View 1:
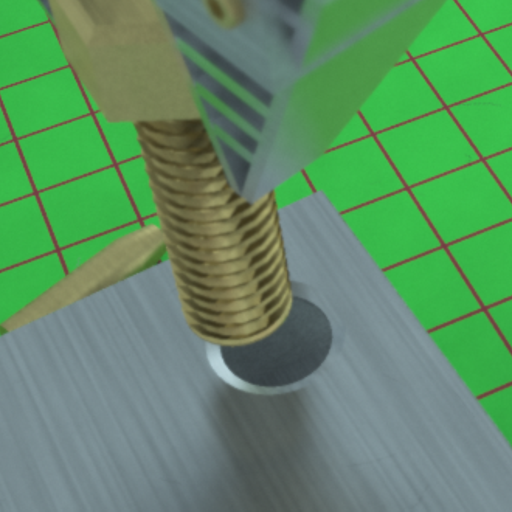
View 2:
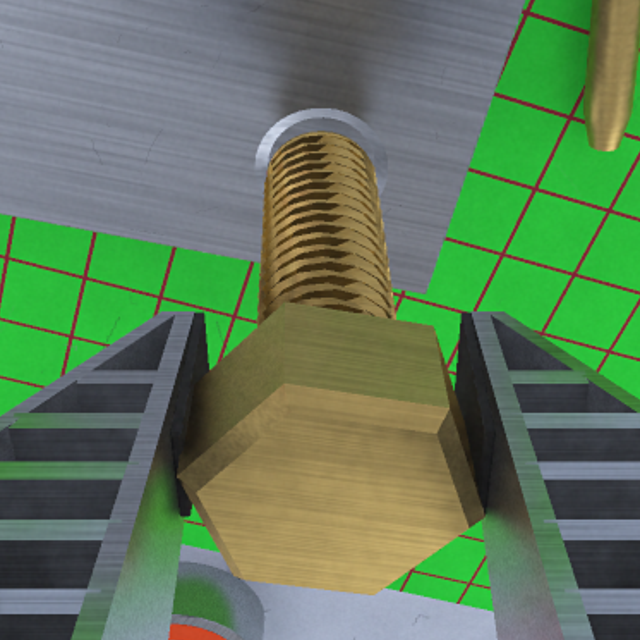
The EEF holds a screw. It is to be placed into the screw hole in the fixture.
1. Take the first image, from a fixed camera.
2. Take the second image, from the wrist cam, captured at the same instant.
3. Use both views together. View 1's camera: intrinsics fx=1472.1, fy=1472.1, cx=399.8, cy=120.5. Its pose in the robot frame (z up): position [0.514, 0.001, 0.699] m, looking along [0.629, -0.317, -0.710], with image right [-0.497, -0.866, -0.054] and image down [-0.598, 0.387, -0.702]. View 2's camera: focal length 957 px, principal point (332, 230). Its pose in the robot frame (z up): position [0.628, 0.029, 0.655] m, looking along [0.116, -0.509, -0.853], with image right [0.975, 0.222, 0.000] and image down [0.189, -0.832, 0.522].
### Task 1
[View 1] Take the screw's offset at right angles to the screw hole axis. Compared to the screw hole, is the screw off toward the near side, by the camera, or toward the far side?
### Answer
Toward the near side, 2.5 mm.

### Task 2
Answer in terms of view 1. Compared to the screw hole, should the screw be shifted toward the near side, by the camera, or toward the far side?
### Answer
Toward the far side, 2.5 mm.

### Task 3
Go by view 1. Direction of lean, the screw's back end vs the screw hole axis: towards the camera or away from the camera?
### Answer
away

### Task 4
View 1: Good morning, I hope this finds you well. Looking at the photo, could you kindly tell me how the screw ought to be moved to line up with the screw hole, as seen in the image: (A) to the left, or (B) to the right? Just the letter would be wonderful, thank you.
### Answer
B

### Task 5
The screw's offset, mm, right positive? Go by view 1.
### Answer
-4.3 mm
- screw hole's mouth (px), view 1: (275, 335)
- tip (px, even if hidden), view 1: (238, 305)
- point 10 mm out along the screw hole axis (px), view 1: (267, 293)
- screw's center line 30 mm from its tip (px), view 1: (206, 153)
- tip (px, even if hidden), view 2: (320, 178)
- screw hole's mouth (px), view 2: (321, 169)
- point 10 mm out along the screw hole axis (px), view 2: (320, 201)
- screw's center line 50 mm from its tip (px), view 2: (331, 427)
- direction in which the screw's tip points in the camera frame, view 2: [-0.03, -0.54, 0.84]
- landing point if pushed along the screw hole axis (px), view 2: (321, 140)
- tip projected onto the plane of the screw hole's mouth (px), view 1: (249, 355)
